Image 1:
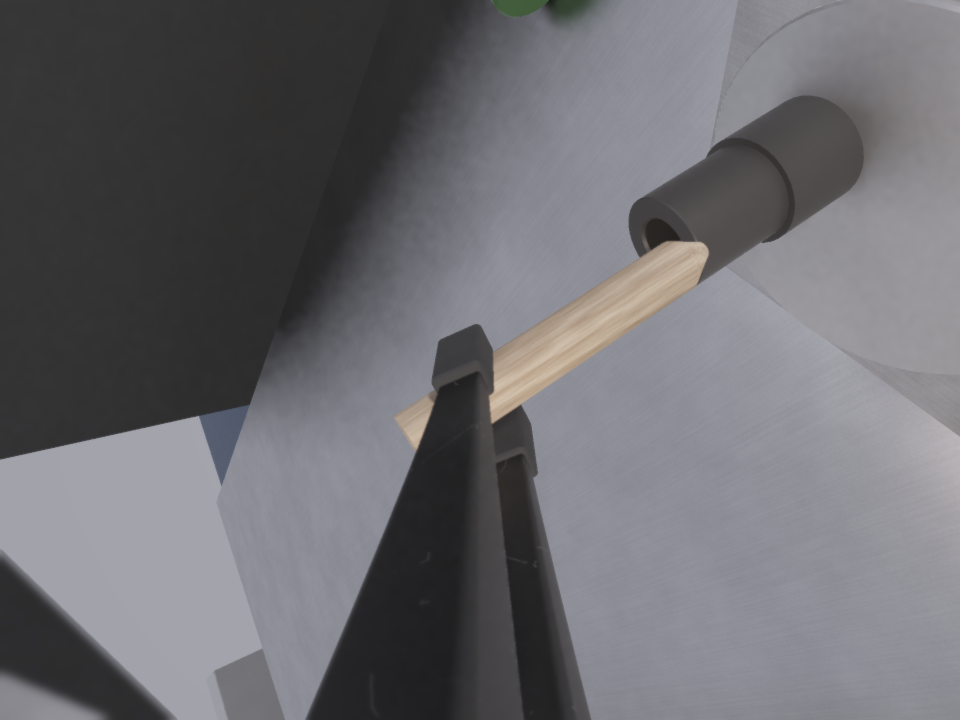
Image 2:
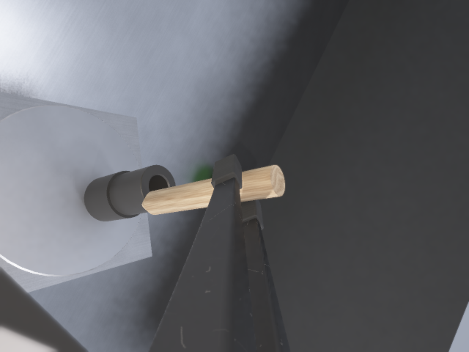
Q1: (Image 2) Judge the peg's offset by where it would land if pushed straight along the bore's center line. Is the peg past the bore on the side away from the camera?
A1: No

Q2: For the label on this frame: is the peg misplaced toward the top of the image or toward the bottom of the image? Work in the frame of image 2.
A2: Bottom

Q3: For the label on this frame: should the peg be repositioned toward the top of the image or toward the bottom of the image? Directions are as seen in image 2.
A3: Top

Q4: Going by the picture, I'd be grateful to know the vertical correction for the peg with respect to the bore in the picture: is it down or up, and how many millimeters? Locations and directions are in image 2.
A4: Up, 9 mm
